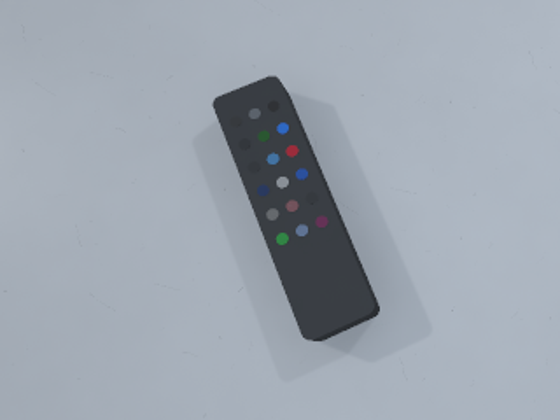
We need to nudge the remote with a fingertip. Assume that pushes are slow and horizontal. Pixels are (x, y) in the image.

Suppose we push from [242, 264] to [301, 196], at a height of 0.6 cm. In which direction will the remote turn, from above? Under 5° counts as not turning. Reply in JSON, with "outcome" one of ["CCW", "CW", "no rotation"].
{"outcome": "no rotation"}
